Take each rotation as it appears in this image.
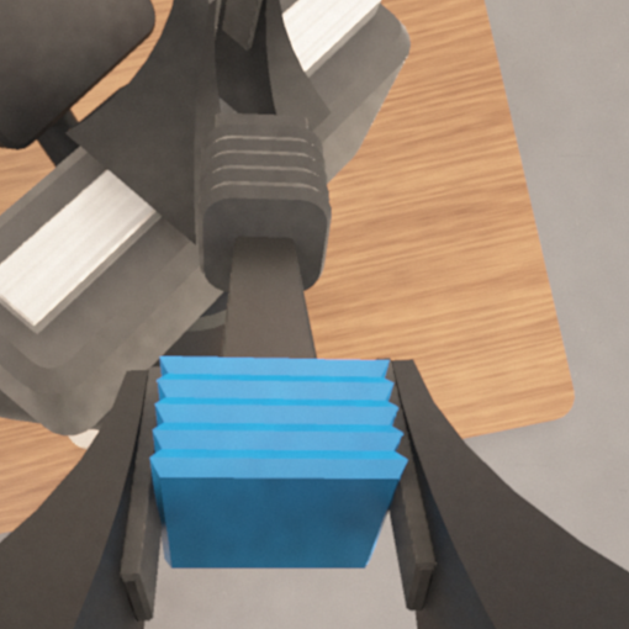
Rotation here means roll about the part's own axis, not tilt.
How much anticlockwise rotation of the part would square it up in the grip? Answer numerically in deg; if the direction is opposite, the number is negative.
+5
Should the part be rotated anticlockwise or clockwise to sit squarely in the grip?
anticlockwise
